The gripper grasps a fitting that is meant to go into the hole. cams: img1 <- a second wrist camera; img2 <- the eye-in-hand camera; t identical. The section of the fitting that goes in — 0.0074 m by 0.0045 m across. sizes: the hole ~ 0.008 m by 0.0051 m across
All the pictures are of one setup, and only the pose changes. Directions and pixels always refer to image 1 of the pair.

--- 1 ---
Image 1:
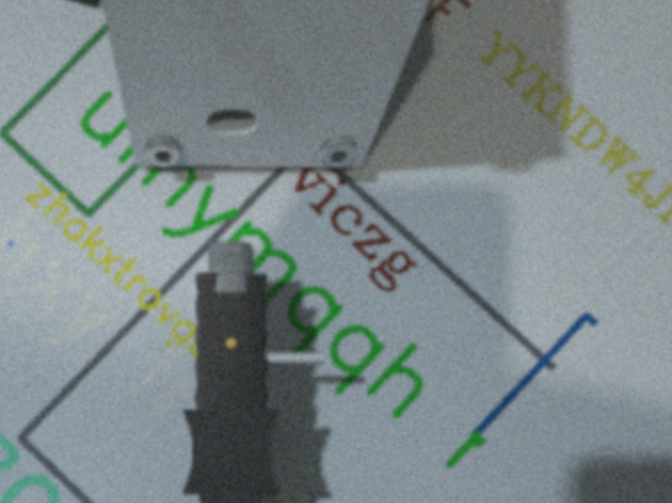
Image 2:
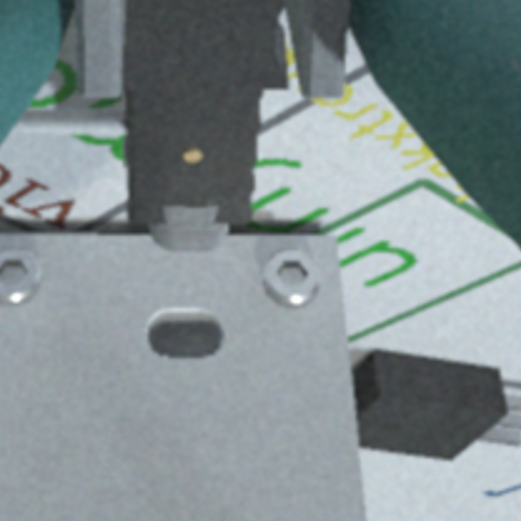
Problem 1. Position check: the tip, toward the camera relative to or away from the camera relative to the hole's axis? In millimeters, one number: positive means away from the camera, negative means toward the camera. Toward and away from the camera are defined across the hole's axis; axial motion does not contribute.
0
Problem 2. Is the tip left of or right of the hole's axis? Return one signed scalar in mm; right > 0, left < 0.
0
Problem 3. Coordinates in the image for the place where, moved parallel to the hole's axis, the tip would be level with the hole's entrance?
x=231, y=122

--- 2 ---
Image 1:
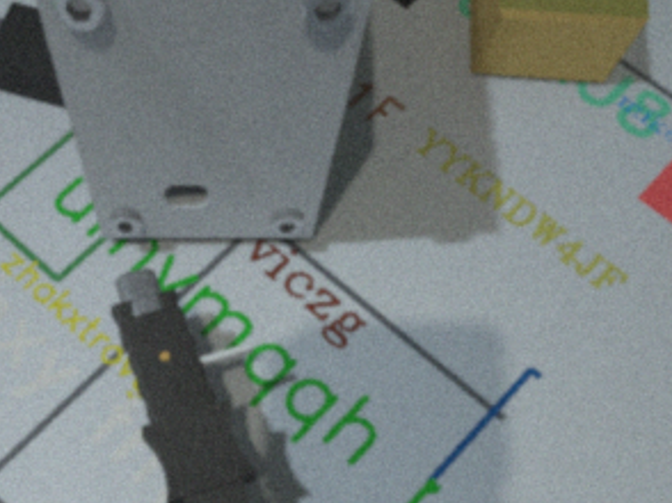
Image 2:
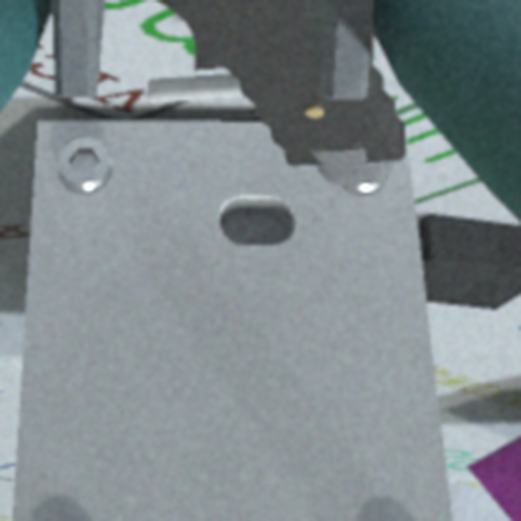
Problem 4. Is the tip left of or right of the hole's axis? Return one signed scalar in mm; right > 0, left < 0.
-9
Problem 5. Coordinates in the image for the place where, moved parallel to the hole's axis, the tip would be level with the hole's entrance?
x=137, y=193

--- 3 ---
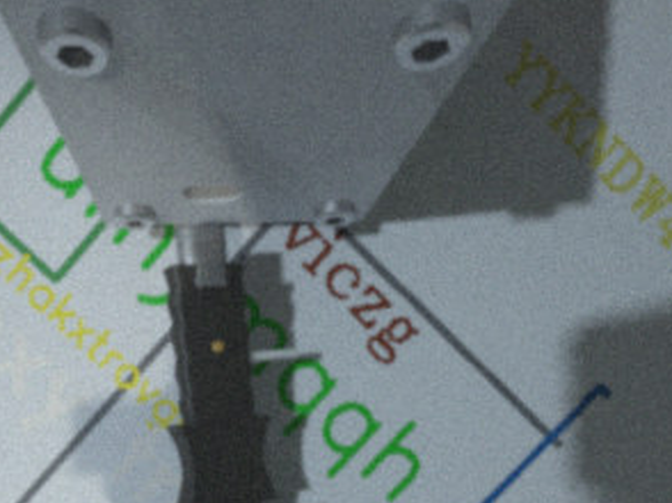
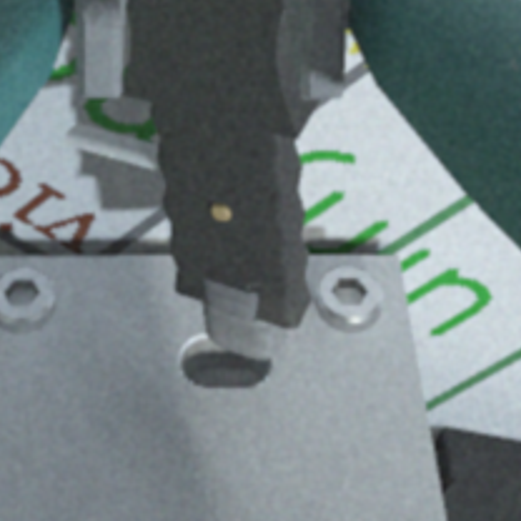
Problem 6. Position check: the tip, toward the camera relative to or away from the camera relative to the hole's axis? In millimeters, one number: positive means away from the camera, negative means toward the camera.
-1
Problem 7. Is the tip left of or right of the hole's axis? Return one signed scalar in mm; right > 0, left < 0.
-2
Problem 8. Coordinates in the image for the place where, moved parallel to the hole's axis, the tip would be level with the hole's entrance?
x=199, y=192
